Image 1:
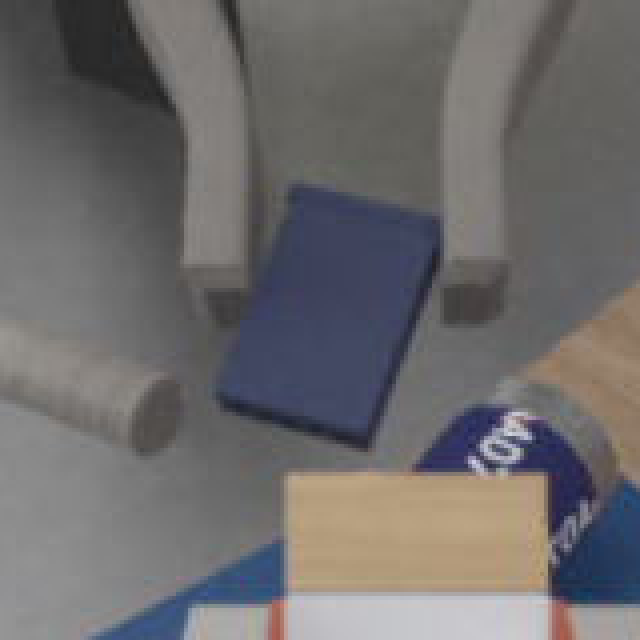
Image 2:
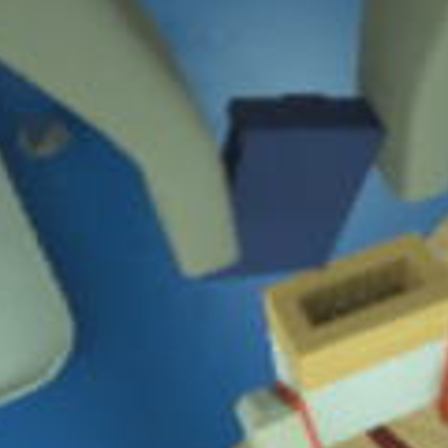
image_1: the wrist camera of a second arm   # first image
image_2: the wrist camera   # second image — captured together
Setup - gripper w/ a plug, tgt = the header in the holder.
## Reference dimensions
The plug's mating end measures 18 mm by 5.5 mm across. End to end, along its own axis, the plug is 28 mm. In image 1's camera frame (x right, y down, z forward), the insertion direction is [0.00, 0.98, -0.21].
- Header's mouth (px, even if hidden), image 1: (414, 495)
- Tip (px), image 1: (290, 422)
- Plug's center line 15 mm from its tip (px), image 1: (335, 307)
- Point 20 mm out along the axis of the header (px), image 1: (412, 324)
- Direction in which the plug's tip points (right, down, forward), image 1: [-0.33, 0.93, -0.18]
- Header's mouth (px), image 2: (360, 291)
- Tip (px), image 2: (260, 261)
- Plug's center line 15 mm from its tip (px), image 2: (286, 187)
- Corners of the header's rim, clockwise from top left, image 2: (295, 297), (407, 254), (425, 285), (312, 329)
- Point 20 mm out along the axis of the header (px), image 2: (361, 209)
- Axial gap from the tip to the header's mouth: 10.1 mm
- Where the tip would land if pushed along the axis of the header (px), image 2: (266, 300)
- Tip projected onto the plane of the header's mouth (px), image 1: (289, 509)
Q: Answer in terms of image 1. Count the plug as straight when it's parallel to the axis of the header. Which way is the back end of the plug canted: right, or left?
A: It's canted right.
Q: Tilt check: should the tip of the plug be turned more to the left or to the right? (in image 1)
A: right
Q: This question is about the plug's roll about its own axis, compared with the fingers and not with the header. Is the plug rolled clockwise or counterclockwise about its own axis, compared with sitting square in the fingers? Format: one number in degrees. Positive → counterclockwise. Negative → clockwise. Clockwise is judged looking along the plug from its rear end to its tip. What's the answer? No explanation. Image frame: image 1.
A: -3
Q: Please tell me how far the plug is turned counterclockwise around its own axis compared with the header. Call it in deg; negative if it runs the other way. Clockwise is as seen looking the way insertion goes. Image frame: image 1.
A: -5
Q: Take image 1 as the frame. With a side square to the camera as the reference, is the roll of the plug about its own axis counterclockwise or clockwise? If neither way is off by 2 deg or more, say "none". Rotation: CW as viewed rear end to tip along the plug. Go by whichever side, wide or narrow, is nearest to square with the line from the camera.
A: Clockwise
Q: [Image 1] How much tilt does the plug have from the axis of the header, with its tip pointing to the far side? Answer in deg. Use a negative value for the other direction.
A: +2
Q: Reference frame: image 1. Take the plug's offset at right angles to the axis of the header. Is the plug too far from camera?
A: Yes
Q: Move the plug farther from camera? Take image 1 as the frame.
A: No
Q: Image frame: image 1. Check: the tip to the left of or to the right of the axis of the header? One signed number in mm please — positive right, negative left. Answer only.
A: -13.4
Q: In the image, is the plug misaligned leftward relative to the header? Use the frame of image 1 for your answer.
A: Yes
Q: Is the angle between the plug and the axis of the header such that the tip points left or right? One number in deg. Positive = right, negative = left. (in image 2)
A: -18
